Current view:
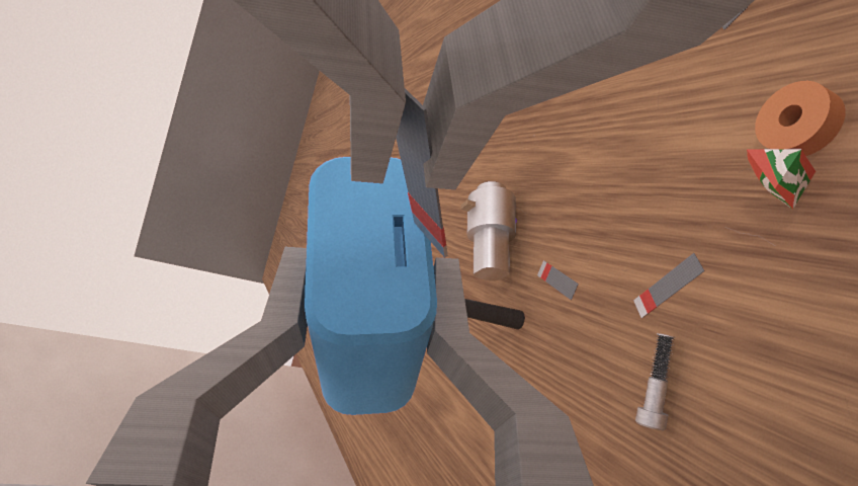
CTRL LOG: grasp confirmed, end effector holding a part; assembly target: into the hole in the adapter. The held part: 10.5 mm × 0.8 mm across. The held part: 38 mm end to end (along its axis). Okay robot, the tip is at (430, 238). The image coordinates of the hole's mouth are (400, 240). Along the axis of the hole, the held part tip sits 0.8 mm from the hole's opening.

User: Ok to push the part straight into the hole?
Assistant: Not yet. Tilt the part's rear end 12 degrees right and 2 degrees farther from the camera, pivoting on its tip. Turn it 30 degrees clockwise, as seen from its rear end. Shift the part 5.9 mm left and 0.9 mm closer to the camera. Then guide it straight in.

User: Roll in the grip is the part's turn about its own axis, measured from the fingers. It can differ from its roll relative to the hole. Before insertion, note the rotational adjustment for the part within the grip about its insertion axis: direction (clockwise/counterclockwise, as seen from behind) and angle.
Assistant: Clockwise, 30°

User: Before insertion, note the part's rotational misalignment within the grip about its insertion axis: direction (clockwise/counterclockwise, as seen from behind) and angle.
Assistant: Counterclockwise, 30°
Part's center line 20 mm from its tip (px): (418, 174)
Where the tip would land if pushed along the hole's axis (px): (430, 241)
